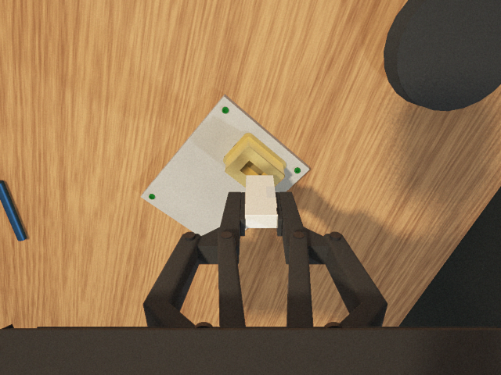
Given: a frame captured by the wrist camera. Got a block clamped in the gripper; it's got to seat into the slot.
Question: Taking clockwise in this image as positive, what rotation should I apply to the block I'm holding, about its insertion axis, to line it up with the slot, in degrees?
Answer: +41°

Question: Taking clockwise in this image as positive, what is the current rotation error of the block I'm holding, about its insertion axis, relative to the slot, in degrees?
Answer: -41°

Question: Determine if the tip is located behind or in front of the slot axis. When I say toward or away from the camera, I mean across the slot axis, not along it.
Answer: Behind

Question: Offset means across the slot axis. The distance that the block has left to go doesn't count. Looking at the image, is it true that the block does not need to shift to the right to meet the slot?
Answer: Yes

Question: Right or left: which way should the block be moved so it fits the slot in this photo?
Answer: left

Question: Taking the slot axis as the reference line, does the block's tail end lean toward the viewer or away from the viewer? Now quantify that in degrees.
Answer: 0 degrees

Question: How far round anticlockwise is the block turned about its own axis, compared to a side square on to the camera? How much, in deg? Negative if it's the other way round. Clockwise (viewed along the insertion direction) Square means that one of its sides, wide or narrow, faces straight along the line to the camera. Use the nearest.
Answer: -3
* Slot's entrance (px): (255, 173)
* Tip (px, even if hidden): (259, 180)
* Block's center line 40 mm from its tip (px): (261, 220)
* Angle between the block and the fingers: 0 degrees
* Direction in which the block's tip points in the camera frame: [0.00, -0.49, 0.87]
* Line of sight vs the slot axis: 26 degrees
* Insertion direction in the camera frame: [0.00, -0.49, 0.87]
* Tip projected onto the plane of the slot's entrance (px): (259, 175)
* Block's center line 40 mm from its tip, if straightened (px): (261, 220)
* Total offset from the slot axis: 0.0028 m
